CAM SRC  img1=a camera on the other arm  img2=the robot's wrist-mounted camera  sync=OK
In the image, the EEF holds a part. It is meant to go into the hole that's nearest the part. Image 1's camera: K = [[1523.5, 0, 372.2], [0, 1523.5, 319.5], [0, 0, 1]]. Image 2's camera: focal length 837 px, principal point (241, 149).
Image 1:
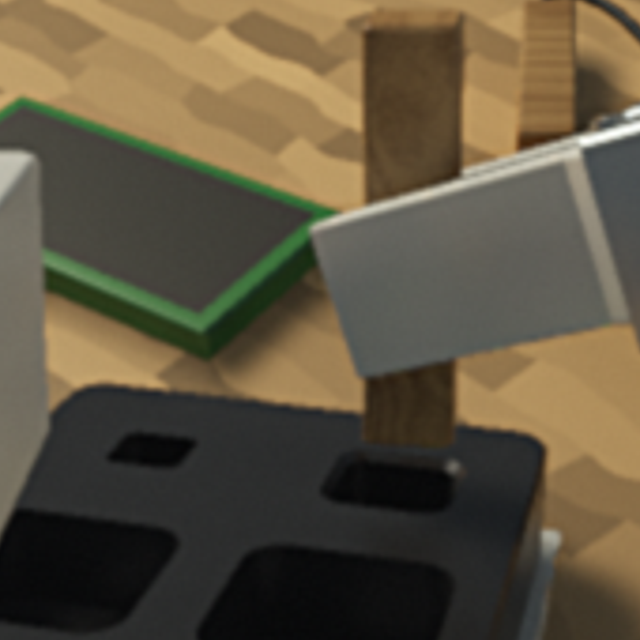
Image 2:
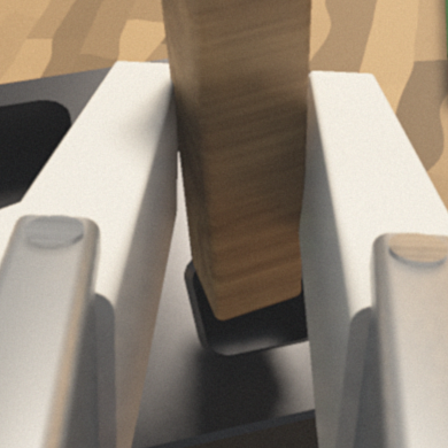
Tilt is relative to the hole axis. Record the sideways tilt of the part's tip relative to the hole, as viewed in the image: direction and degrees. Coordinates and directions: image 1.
Right, 2°

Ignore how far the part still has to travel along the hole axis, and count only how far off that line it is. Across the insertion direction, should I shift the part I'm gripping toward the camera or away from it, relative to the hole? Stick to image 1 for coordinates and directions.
I should shift it away from the camera.

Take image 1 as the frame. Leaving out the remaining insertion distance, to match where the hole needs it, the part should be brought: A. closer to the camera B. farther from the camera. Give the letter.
B

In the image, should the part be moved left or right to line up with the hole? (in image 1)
Left

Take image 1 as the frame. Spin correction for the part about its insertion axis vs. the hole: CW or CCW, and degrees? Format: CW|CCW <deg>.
CW 7

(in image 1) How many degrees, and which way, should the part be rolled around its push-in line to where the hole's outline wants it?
7° clockwise.

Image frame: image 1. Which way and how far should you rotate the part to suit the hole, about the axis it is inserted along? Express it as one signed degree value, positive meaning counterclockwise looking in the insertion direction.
-7°

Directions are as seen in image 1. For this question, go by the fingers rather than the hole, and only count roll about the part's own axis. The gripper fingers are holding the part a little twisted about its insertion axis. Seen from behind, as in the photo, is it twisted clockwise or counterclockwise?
Counterclockwise

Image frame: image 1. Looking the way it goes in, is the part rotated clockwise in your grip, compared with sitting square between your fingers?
No

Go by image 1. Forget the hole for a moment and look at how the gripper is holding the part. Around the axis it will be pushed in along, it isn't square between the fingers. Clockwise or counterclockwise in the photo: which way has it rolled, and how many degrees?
counterclockwise, 23 degrees
